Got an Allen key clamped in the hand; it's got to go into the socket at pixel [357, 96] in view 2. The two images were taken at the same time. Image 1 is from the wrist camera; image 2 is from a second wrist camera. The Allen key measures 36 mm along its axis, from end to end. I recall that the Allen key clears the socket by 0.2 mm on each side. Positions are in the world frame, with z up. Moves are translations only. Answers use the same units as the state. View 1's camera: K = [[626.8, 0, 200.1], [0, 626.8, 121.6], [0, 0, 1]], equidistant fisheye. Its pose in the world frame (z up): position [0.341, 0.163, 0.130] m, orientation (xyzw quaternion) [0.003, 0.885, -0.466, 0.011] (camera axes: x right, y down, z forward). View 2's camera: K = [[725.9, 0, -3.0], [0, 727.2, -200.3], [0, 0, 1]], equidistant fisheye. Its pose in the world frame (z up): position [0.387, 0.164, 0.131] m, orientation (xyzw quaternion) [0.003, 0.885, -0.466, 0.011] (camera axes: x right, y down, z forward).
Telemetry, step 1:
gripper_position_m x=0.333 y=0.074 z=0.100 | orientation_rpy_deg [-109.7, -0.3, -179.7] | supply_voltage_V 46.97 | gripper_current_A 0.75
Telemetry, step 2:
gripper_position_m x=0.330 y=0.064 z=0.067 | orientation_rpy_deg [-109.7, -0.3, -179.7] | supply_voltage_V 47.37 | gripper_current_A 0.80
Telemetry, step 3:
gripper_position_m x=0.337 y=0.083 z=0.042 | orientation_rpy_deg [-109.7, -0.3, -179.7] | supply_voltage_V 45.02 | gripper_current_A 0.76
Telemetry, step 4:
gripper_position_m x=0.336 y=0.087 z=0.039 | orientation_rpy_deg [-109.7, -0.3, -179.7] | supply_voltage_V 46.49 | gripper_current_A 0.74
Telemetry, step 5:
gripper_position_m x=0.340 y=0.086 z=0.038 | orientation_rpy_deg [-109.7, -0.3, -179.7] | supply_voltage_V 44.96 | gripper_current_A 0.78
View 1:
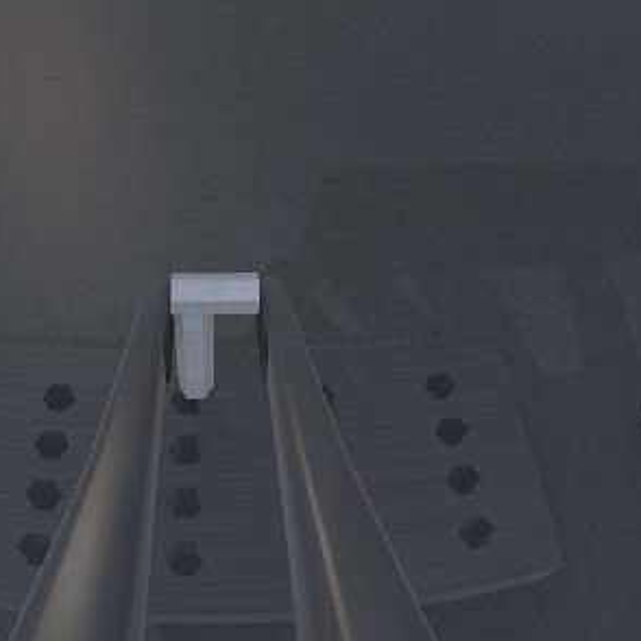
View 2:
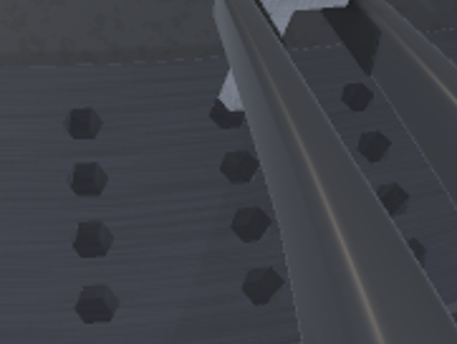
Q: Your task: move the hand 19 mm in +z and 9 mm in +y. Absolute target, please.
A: x=0.340 y=0.095 z=0.057
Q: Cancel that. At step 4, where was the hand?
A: x=0.336 y=0.087 z=0.039
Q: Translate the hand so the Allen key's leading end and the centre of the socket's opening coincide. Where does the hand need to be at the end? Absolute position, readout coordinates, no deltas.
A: x=0.314 y=0.089 z=0.037
